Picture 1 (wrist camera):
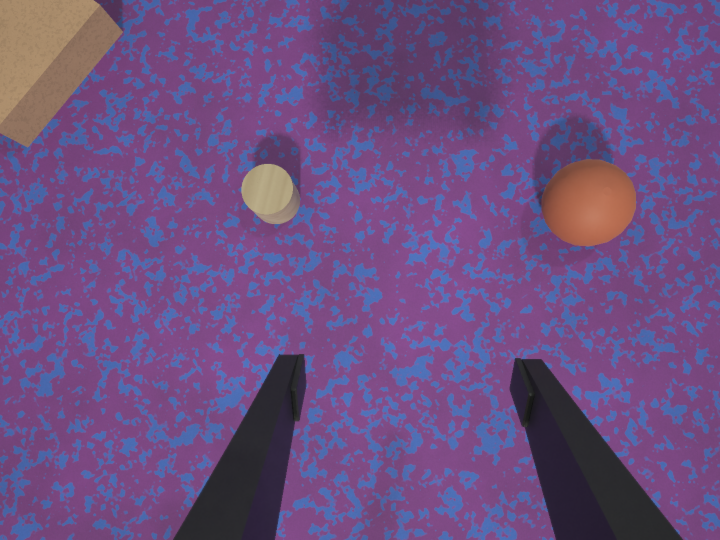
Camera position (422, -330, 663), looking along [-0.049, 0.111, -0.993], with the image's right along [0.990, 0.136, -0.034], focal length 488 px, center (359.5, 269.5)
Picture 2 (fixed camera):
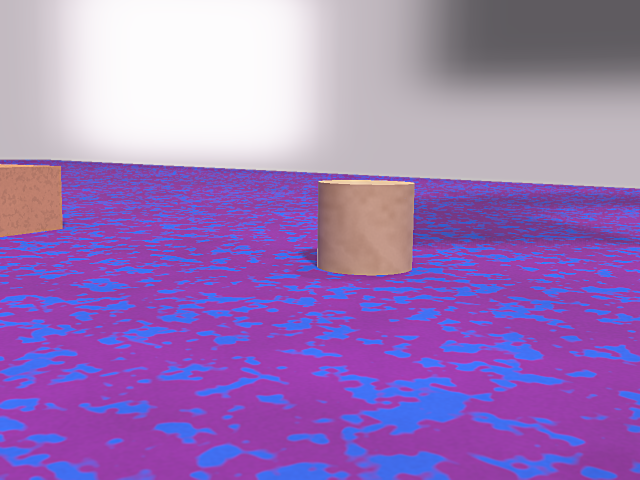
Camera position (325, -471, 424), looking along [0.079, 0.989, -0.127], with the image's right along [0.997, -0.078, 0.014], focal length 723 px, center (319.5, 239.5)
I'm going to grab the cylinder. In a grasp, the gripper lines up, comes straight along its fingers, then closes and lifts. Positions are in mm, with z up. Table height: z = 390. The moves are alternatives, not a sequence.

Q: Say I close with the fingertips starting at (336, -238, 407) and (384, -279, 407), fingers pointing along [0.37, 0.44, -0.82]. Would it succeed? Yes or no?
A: Yes

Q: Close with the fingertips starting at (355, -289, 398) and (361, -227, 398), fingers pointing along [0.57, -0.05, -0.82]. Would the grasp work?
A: Yes.

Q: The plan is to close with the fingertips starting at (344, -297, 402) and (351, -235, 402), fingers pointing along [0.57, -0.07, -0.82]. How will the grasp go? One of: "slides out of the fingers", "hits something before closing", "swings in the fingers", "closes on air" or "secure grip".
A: secure grip

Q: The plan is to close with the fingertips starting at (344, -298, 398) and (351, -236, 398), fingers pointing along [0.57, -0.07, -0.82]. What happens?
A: It's held firmly, and lifts cleanly.

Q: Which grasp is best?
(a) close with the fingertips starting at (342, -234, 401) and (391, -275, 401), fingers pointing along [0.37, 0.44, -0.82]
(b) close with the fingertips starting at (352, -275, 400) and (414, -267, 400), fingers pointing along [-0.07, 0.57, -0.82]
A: (a)

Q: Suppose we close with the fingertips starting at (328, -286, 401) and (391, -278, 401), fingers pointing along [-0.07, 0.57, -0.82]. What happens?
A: A finger catches its edge, and pushes it aside.

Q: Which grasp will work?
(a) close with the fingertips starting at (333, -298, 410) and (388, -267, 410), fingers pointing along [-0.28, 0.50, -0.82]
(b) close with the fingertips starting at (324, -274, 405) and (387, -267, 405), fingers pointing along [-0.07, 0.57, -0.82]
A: (b)
